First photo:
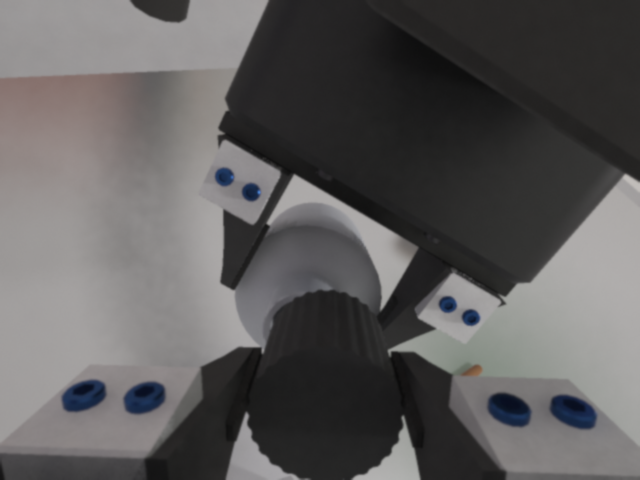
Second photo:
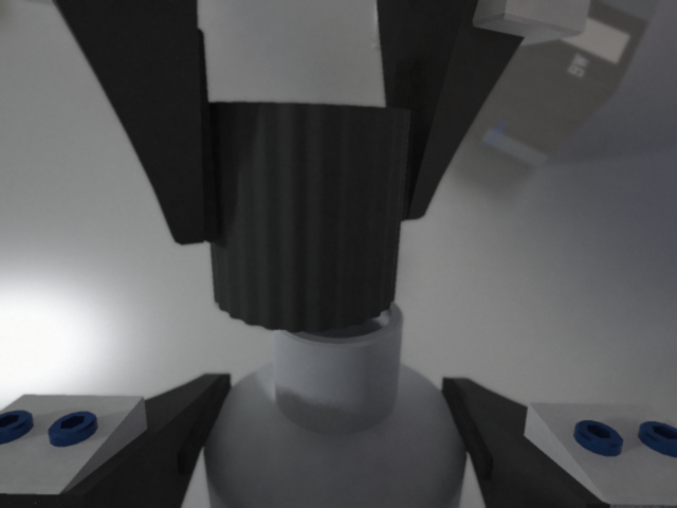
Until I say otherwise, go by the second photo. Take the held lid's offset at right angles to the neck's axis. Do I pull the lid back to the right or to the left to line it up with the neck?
right

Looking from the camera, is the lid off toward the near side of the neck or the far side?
Near side

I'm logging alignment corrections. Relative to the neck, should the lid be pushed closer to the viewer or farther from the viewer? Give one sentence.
It should be pushed farther from the viewer.
